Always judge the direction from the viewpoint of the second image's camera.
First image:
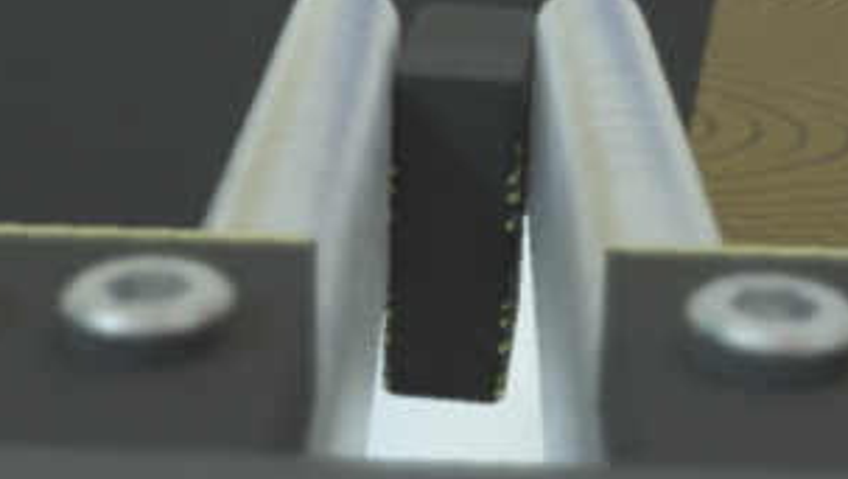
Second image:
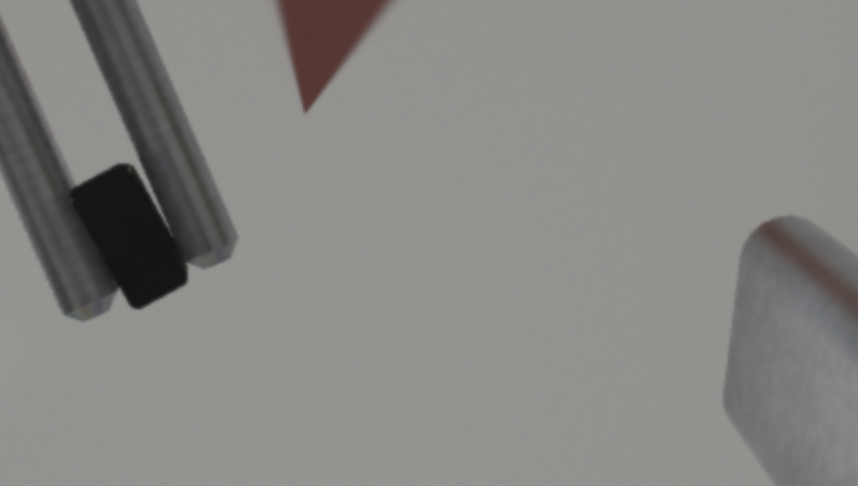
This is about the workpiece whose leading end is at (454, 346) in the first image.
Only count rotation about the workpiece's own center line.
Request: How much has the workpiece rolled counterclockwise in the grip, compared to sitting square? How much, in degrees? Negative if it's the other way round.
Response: 5
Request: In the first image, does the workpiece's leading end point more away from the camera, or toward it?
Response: Away
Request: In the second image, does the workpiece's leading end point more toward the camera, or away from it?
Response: Toward
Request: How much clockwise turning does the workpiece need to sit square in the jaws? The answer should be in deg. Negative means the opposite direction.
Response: 5
